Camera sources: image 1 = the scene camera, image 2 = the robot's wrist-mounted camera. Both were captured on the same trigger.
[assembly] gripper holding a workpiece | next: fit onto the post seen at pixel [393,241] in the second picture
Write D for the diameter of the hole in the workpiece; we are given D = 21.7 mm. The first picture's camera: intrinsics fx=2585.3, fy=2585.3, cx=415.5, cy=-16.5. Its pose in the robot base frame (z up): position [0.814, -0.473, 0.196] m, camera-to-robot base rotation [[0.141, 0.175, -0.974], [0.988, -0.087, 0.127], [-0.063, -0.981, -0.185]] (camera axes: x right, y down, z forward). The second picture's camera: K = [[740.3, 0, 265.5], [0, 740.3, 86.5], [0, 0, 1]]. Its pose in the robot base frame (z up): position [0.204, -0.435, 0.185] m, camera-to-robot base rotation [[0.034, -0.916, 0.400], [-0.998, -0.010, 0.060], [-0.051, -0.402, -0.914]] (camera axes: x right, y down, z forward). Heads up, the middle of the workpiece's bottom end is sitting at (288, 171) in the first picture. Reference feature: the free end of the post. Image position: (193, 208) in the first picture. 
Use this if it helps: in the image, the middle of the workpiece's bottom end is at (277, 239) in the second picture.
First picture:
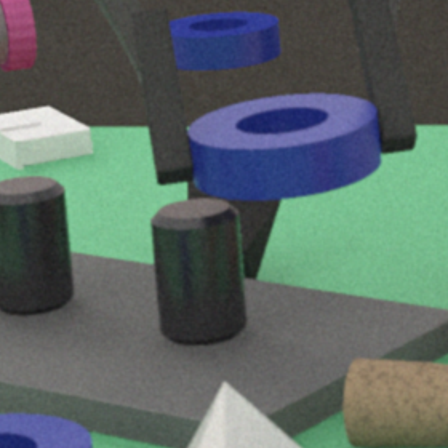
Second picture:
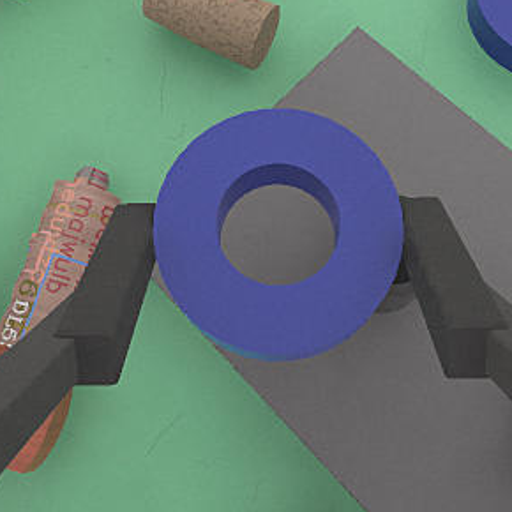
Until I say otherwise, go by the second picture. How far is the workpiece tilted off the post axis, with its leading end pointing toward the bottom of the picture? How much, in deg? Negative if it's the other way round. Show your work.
Leading end at (277, 239)
10 mm back along its center line: (278, 225)
If it were straight, that would be at (275, 227)
The difference has a component of 1.8 px toward the top of the picture
At about 5.6 px/mm, that's 1.8 / 5.6 = 0.3 mm
Its upper end leans asin(0.3 / 10) = 2° that way, so its leading end points toward the bottom of the picture
So: 2
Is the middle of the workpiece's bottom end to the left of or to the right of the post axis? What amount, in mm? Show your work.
Leading end at (277, 239), post at (393, 241)
Gap along the axis ≈ 6.3 mm
Pushed straight on, it lands at (278, 246)
Its miss has a component of 114.5 px left
Scale that way ≈ 5.1 px/mm
Offset = 114.5 / 5.1 = 22.5 mm
So: left, 22.5 mm
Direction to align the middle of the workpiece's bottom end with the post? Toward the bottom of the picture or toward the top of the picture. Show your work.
Leading end at (277, 239), post at (393, 241)
Gap along the axis ≈ 6.3 mm
Pushed straight on, it lands at (278, 246)
Its miss has a component of 3.5 px toward the bottom of the picture
Scale that way ≈ 5.09 px/mm
Offset = 3.5 / 5.09 = 0.7 mm
So: up
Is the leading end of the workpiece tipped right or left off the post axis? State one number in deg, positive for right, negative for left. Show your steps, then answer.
Leading end at (277, 239)
10 mm back along its center line: (278, 225)
If it were straight, that would be at (275, 227)
The difference has a component of 2.4 px right
At about 5.64 px/mm, that's 2.4 / 5.64 = 0.4 mm
Its upper end leans asin(0.4 / 10) = 2° that way, so its leading end points left
So: -2
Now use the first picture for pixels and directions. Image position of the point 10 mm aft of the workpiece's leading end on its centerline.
(283, 129)
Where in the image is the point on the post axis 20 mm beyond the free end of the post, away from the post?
(186, 124)
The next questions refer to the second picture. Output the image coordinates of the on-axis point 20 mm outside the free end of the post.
(405, 217)
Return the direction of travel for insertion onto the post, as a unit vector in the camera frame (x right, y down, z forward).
[0.05, 0.40, 0.91]
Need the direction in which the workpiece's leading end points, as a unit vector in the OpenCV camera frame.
[0.01, 0.43, 0.90]
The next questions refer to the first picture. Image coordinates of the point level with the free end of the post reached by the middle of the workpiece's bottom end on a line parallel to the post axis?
(290, 197)
